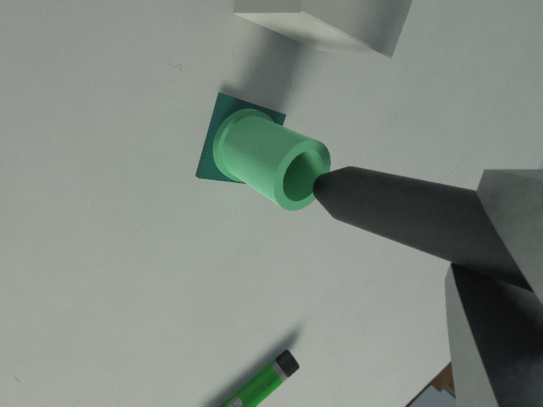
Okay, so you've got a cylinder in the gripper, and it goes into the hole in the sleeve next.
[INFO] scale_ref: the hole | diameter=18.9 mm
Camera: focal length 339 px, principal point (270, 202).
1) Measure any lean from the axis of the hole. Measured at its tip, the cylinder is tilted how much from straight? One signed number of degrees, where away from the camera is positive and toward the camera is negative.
+6°

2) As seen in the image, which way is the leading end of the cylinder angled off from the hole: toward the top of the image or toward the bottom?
bottom

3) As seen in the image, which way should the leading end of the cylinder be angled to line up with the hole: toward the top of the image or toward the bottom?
top

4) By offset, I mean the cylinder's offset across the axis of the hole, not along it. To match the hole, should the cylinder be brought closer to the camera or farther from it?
Closer
